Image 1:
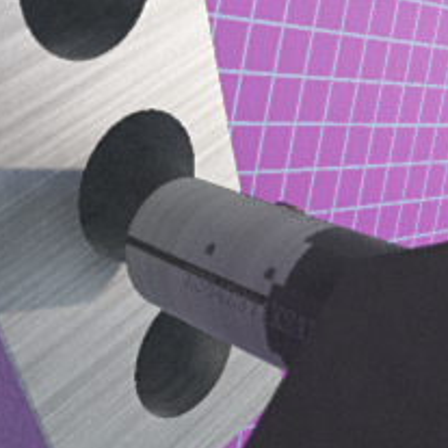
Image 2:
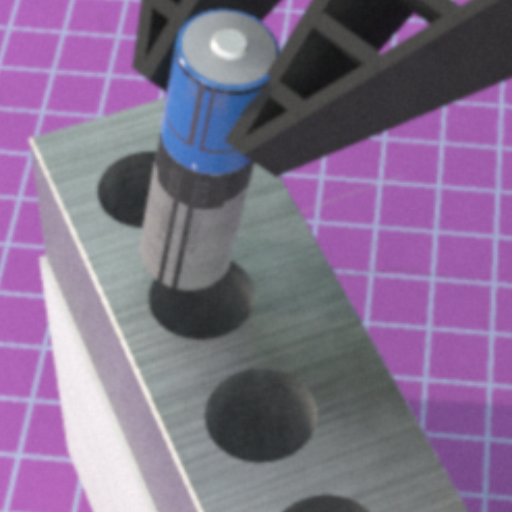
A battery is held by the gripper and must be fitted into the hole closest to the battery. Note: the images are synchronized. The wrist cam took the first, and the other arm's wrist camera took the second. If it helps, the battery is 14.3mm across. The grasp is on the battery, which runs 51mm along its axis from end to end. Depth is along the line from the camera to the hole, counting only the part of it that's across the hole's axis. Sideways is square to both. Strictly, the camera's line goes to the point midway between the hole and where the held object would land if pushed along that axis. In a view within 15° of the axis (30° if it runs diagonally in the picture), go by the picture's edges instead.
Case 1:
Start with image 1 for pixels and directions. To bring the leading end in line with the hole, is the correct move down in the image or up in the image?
Up

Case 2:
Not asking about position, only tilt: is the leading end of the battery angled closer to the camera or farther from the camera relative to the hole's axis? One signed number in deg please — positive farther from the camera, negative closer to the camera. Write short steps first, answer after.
If it were straight, the battery would be seen about 50° from end-on
It's seen about 40° from end-on
Its tail end leans 50 - 40 = 10° closer to the camera, so its leading end points farther from the camera
So: 10

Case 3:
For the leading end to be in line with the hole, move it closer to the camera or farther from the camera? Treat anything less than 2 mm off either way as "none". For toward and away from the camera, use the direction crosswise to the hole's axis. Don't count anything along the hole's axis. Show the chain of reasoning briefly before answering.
Image 1: leading end at [179, 243], hole at [139, 186]
Image 2: leading end at [185, 252], hole at [202, 296]
Let g be the gap along the axis, d the offset away from image 1's camera, and s the offset downward in image 1
s ≈ 3.8 mm
In image 1 it looks 6.1 mm out along the axis: 0.73 g + 0.69 d - 0.02 s = 6.1
In image 2 it looks -2.2 mm across the axis (right is positive): -0.87 d + 0.49 s = -2.2
Solving: g = 4.0 mm, d = 4.7 mm
So: Closer
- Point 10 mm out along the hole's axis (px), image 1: [208, 214]
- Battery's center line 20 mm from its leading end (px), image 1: [310, 297]
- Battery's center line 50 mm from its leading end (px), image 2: [229, 47]
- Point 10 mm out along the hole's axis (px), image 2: [199, 255]
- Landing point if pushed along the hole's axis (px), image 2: [186, 269]
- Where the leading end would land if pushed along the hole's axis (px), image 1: [153, 231]
